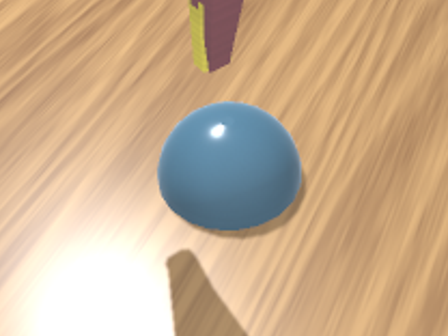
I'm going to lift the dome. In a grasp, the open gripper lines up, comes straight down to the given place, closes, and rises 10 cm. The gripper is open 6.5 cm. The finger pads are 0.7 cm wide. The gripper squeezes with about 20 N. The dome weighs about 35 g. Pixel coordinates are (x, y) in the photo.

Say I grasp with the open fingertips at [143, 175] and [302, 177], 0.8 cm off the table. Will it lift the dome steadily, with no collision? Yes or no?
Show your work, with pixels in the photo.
Way in: clear.
The fingers overlap it by 2.2 cm from their tips.
Width at the pads: 5.7 cm
Once gripped, the pads press on it about 15° from head-on.
Weight: about 35 g
Center of mass: [228, 154], 0.9 cm horizontally from the middle of where it's gripped
The pads can hold that.
Answer: Yes
